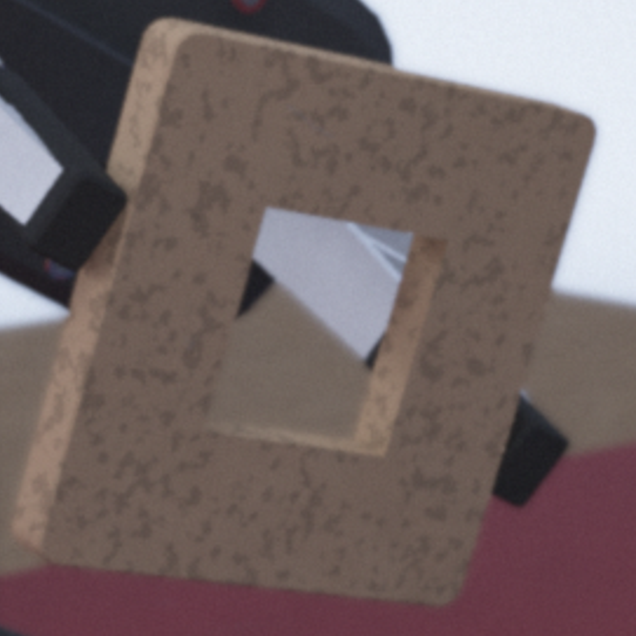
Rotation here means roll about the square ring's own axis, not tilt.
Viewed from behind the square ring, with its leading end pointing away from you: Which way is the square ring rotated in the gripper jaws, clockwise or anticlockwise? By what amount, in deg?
clockwise, 15 deg

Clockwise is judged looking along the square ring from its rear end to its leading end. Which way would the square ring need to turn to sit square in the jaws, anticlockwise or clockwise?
anticlockwise

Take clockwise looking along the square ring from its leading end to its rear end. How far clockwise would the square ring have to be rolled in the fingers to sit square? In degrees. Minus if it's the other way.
15

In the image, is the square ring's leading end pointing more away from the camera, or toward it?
toward
